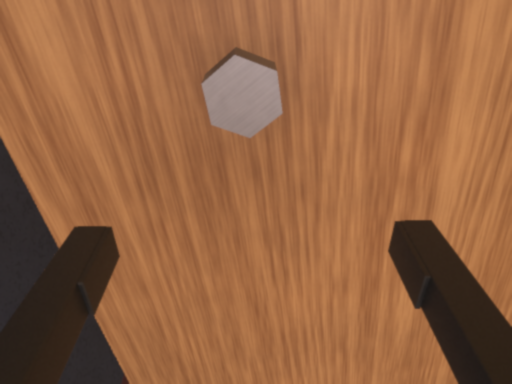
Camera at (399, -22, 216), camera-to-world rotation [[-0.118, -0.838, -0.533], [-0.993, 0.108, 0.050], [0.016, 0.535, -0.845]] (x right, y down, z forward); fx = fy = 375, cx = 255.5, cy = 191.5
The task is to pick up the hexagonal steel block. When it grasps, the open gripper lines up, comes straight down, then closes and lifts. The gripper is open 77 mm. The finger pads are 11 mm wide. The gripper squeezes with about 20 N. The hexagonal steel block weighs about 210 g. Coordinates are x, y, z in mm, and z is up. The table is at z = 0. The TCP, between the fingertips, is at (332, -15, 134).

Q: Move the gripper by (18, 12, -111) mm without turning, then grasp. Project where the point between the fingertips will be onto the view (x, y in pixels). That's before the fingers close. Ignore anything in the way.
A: (222, 73)

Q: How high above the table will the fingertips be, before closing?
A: 24 mm

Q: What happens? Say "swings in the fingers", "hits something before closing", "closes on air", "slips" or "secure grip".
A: closes on air
